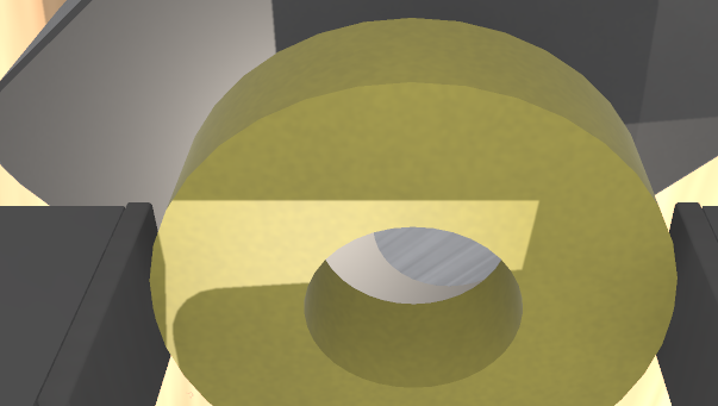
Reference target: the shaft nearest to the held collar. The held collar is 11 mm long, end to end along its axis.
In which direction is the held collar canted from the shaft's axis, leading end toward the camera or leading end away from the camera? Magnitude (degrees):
0 degrees
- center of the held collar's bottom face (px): (413, 232)
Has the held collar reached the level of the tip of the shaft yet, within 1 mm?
yes
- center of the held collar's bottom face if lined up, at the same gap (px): (451, 230)
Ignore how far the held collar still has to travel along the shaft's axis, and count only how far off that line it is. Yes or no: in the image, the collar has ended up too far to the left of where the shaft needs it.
Yes
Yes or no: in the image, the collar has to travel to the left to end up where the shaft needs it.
No
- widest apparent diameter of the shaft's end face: 155 px
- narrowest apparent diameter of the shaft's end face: 123 px
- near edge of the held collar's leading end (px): (399, 17)
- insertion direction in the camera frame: [-0.01, -0.58, 0.82]
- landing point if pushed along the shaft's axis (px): (413, 229)
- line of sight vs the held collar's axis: 38 degrees
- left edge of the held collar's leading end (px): (185, 241)
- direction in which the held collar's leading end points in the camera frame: [0.00, -0.58, 0.81]
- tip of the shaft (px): (450, 227)
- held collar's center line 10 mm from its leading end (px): (413, 306)
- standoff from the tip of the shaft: 0.5 mm
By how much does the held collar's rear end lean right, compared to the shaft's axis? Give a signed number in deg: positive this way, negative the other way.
-1
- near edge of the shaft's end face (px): (448, 161)
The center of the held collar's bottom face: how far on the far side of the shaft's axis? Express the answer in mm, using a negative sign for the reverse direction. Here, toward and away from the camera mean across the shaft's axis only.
0.0
